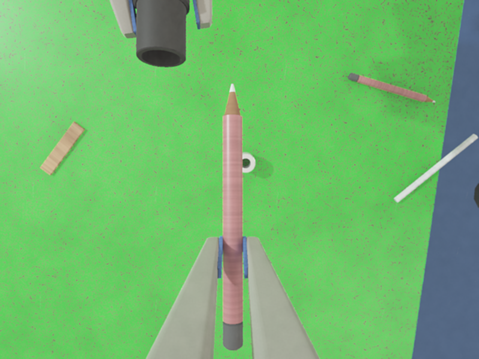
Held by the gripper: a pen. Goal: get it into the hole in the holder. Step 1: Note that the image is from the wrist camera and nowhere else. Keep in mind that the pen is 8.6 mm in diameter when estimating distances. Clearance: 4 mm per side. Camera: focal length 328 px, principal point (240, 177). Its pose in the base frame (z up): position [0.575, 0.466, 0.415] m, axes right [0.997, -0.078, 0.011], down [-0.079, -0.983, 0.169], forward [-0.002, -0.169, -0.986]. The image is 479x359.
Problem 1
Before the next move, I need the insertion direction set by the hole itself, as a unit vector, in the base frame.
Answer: [0.08, 0.97, -0.22]
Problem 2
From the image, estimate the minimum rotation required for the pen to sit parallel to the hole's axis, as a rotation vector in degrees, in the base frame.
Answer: [-1, 0, 0]
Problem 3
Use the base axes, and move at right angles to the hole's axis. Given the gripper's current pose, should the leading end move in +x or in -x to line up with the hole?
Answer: -x
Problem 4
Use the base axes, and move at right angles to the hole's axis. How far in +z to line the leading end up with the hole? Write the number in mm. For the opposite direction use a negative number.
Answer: 2.2
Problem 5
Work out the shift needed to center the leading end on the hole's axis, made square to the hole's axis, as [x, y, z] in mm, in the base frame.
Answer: [-30.3, 2.9, 2.2]
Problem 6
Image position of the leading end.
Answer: (232, 84)
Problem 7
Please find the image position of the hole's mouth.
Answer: (161, 58)
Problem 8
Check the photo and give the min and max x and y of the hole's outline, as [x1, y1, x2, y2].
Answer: [141, 49, 180, 65]
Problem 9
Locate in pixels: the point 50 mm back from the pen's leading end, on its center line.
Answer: (232, 199)
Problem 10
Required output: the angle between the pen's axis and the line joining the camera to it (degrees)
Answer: 72°
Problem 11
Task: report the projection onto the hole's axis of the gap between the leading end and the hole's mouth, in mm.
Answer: 10.5 mm
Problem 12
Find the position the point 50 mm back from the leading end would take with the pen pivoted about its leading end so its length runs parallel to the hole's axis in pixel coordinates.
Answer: (232, 199)
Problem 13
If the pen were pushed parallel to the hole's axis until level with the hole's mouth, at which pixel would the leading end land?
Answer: (232, 60)
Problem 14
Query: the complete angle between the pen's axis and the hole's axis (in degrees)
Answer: 1°
